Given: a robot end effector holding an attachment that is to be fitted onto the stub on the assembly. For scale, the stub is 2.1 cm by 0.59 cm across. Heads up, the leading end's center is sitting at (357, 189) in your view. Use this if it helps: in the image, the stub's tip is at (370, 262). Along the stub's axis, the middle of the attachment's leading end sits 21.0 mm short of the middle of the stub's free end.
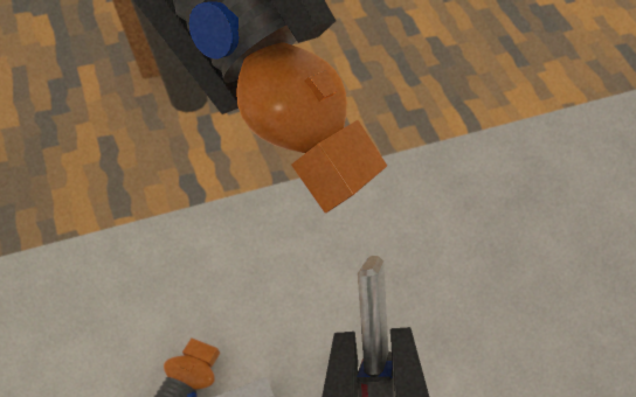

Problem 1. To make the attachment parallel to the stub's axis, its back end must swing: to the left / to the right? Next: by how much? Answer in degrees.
Right, 31°
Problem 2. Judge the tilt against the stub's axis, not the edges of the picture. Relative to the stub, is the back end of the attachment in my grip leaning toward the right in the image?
No
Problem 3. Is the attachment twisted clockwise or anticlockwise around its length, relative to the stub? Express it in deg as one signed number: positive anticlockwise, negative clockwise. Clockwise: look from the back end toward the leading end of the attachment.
-19
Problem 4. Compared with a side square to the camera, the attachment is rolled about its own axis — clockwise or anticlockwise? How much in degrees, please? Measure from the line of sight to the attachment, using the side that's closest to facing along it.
Clockwise, 30°
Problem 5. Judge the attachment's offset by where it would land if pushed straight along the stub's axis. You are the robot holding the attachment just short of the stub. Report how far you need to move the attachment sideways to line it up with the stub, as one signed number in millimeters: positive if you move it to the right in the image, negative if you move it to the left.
+2.3 mm
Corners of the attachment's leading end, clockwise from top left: (324, 214), (361, 183), (388, 165), (353, 195)
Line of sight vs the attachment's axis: 87°
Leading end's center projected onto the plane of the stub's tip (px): (362, 263)
